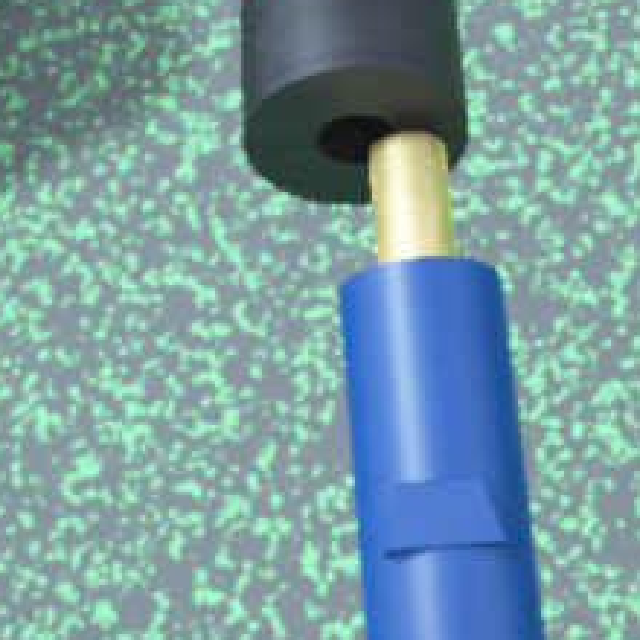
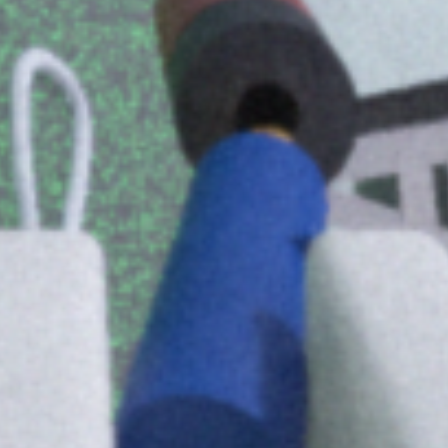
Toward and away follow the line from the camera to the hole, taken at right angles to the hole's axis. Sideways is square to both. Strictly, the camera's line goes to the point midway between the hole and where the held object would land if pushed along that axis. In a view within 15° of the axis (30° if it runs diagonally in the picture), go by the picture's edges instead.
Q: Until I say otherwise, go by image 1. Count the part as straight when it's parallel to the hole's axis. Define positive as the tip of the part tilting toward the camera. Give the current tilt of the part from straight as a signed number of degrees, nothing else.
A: 10
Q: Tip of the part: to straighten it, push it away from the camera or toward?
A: Away
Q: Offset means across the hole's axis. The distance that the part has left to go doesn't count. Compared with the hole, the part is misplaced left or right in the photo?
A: Right
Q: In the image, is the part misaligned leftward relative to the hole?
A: No
